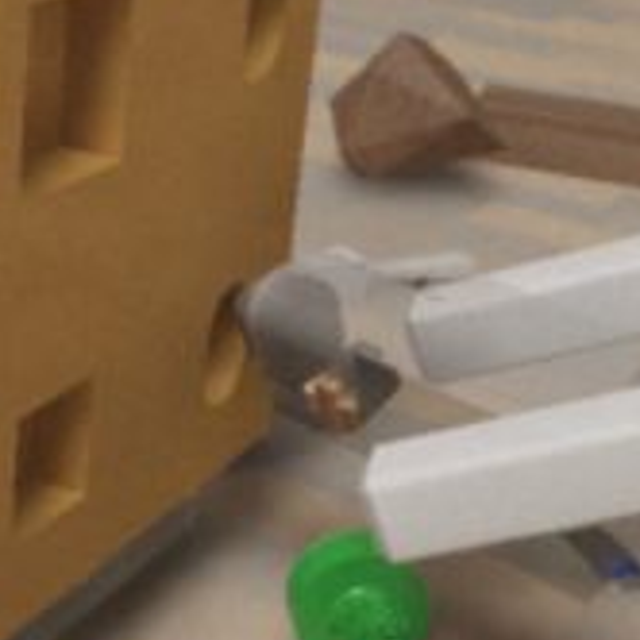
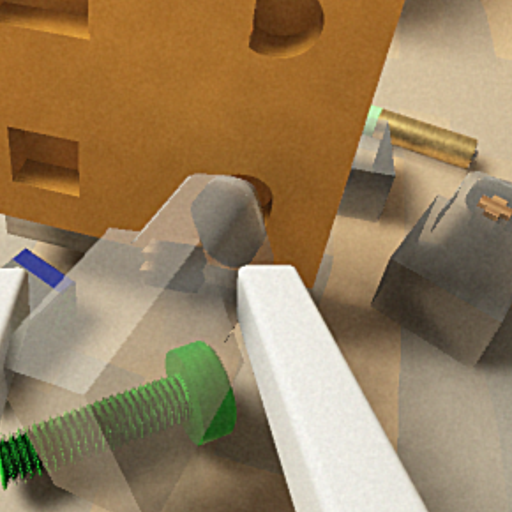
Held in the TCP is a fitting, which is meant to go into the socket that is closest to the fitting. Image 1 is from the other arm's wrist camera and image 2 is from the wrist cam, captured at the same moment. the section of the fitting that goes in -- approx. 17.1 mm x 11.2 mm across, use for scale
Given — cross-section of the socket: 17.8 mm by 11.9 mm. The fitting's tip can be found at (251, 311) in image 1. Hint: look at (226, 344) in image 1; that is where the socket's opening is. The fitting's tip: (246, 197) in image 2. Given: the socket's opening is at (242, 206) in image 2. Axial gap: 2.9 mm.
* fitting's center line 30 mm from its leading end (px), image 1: (425, 388)
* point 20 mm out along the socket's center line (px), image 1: (360, 383)
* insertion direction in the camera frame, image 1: [-0.87, -0.25, 0.41]
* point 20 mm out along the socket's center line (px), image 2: (227, 280)
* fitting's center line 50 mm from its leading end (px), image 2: (104, 393)
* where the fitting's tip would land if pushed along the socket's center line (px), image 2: (248, 188)
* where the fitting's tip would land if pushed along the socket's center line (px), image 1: (232, 306)

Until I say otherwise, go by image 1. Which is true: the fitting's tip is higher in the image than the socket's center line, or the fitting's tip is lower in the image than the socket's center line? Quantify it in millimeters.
higher, 5 mm

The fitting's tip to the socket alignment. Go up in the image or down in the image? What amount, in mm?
down, 5 mm

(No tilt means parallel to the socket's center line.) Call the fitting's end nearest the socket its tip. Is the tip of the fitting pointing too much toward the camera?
No

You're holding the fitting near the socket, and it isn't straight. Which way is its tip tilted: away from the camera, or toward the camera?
away

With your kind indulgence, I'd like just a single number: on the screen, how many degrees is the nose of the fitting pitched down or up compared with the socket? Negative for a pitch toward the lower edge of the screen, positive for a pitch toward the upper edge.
+7°

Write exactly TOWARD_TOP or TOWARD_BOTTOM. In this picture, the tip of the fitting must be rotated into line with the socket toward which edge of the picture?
TOWARD_BOTTOM

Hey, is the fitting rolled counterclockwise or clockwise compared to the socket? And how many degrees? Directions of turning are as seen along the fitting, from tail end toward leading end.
counterclockwise, 25 deg

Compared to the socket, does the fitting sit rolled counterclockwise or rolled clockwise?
counterclockwise

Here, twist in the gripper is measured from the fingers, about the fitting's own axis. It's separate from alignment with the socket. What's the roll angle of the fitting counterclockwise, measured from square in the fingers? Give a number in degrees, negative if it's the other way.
22

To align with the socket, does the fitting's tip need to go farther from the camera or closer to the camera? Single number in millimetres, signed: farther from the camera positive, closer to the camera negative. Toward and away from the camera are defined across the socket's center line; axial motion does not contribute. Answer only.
2
